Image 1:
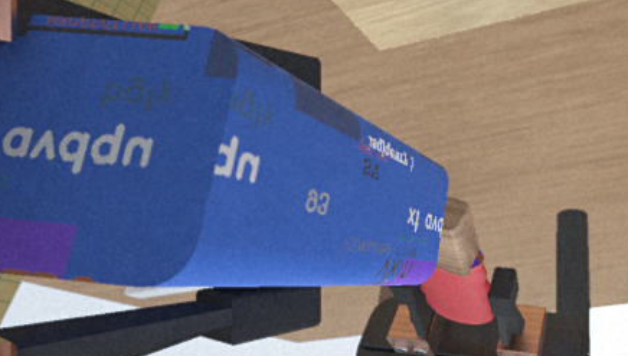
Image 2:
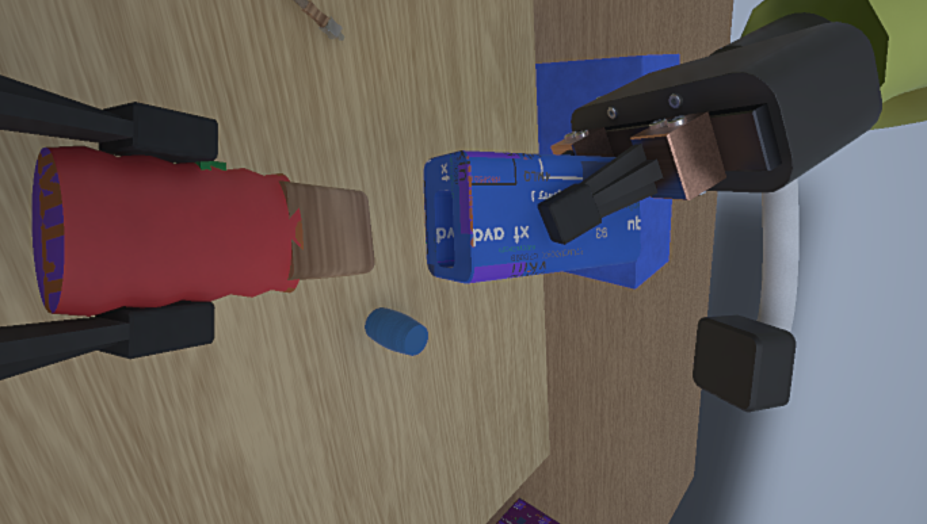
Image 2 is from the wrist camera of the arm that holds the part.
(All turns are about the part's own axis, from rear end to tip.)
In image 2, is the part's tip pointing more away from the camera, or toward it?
Away

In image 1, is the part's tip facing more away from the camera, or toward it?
Toward

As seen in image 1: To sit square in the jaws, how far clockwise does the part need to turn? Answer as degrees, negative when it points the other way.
-9
